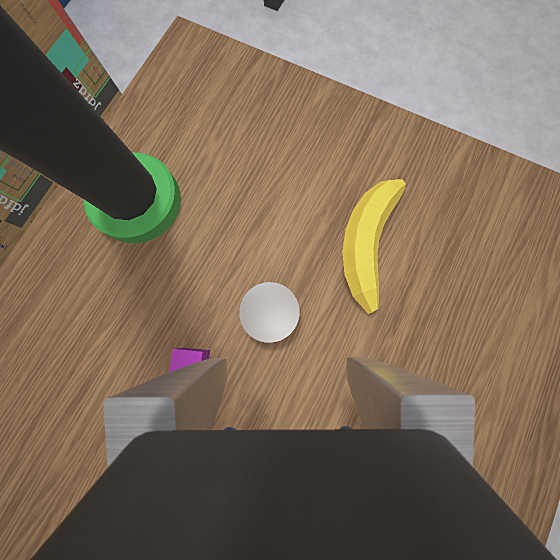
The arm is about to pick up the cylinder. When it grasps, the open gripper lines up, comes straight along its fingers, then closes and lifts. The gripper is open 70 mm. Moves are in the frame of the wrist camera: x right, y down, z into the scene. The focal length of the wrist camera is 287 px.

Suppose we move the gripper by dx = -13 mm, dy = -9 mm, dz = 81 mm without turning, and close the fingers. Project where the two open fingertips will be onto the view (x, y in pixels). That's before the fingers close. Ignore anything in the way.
(229, 329) and (310, 328)

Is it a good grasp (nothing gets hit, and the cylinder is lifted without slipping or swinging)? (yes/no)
no
